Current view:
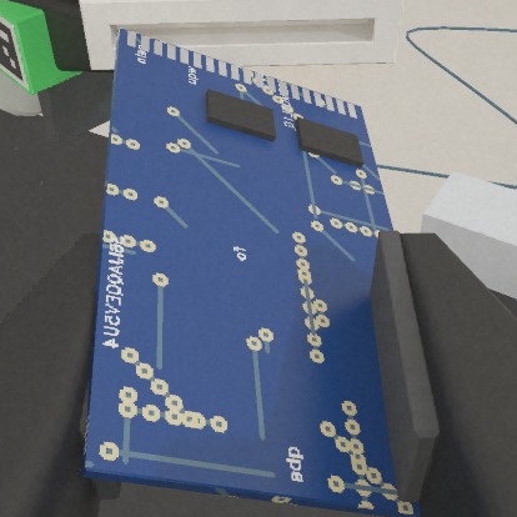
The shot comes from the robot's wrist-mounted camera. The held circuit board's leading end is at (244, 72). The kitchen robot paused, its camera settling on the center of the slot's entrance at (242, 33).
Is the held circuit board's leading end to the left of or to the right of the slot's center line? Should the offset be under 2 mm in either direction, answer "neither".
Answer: neither
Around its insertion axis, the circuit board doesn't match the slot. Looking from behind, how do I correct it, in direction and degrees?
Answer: Counter-clockwise by 23.8°
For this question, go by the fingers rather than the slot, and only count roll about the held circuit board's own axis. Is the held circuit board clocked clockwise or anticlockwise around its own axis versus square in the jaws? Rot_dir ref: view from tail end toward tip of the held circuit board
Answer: clockwise
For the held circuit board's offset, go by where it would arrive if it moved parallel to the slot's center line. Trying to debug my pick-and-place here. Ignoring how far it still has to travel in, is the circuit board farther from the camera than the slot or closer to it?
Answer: Farther
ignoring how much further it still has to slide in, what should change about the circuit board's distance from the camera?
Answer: make it closer
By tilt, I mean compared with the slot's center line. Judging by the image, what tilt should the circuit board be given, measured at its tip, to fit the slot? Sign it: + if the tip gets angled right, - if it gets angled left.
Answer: 2.8°
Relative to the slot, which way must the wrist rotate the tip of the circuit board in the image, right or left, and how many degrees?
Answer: Right, 2.8 degrees
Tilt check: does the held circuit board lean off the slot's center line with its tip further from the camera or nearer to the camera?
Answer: nearer
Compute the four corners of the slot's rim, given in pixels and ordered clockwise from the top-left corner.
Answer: (109, 25), (375, 19), (372, 41), (113, 47)
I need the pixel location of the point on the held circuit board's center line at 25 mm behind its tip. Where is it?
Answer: (256, 182)
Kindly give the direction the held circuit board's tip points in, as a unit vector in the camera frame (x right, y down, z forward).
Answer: [-0.05, -0.76, 0.65]
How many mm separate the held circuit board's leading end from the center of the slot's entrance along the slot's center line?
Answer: 9.7 mm
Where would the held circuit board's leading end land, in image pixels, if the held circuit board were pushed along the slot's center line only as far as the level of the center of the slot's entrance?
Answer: (244, 39)
